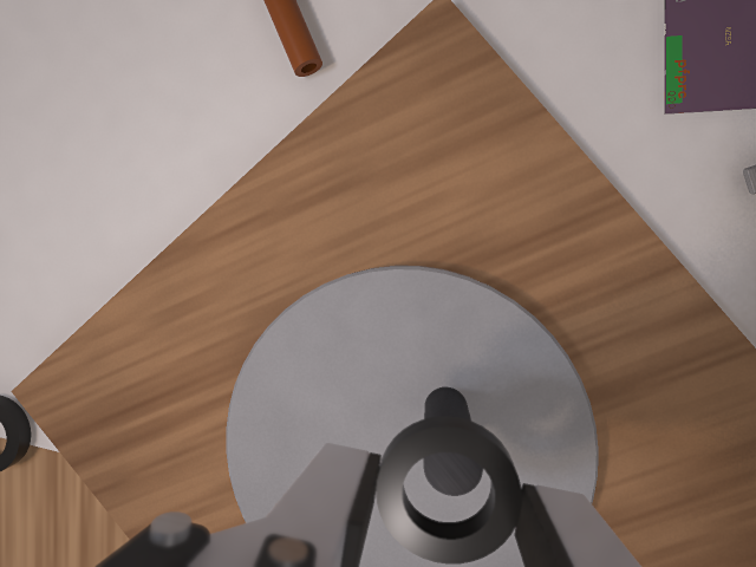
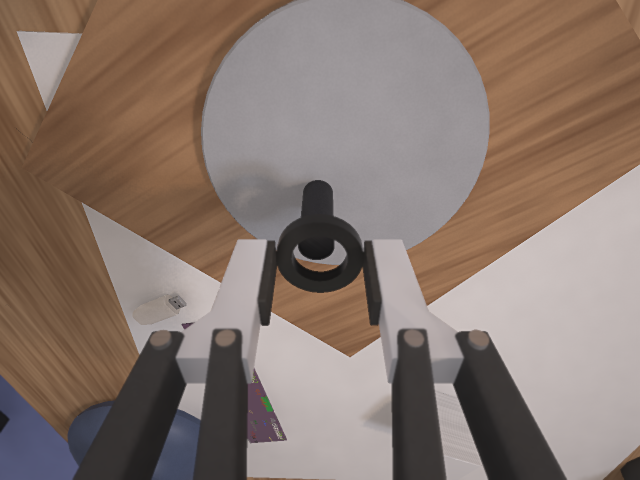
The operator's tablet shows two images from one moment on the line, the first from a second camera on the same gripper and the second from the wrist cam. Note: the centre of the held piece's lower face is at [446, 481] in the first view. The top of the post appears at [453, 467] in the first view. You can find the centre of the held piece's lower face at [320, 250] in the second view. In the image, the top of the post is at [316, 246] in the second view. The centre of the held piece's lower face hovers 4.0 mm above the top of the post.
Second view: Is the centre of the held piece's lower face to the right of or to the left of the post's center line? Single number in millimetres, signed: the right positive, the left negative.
+1.3
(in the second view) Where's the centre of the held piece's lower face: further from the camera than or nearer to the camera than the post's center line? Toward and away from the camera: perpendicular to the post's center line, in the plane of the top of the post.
Nearer
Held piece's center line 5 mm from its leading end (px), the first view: [447, 495]
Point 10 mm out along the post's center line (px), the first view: [456, 492]
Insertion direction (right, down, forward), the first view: [0.11, -0.05, 0.99]
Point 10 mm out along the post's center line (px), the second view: [315, 264]
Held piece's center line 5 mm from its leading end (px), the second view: [319, 259]
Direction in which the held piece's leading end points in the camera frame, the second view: [0.03, -0.54, 0.84]
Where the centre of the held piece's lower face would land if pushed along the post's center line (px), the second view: [320, 243]
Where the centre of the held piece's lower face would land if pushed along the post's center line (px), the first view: [445, 471]
